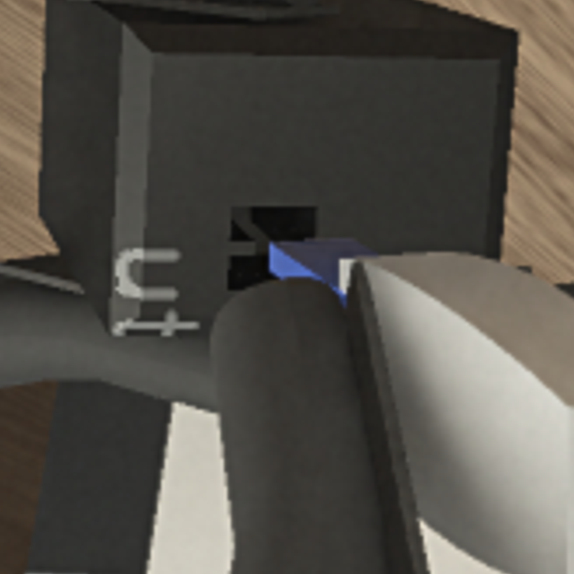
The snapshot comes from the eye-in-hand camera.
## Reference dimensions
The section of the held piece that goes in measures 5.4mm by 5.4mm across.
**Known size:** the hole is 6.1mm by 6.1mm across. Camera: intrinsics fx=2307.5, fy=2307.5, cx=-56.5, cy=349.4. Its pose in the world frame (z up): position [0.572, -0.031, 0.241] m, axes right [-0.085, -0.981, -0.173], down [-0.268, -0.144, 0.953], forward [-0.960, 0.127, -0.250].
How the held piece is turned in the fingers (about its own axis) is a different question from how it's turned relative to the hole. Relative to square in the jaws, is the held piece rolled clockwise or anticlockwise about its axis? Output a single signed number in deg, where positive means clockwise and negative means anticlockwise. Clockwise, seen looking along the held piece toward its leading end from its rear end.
-4
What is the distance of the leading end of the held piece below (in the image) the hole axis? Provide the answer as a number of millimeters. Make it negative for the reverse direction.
-0.1
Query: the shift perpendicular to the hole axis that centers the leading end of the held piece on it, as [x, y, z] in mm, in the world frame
[-0.1, 0.1, 0.1]
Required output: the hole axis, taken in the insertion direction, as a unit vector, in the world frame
[-0.86, 0.22, -0.45]
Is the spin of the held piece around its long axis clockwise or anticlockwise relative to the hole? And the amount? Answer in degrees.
anticlockwise, 4°
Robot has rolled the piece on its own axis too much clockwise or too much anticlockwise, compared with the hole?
anticlockwise
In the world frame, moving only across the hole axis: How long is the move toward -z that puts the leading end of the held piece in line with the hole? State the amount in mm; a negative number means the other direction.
-0.1
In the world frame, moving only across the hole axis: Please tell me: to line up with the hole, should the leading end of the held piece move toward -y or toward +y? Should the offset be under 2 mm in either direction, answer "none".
none
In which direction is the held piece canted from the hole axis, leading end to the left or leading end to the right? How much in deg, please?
left, 4°
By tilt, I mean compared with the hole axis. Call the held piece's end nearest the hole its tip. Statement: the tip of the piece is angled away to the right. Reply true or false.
false
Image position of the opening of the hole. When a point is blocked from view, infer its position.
(272, 248)
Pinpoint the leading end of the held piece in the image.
(308, 279)
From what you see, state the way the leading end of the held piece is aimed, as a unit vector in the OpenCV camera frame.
[-0.13, -0.23, 0.96]
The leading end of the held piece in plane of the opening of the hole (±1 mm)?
no
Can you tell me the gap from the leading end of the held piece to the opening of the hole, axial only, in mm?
11.5 mm
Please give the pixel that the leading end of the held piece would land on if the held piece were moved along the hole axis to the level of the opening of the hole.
(273, 246)
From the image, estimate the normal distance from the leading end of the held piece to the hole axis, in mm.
0.2 mm
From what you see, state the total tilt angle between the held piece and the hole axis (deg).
4°
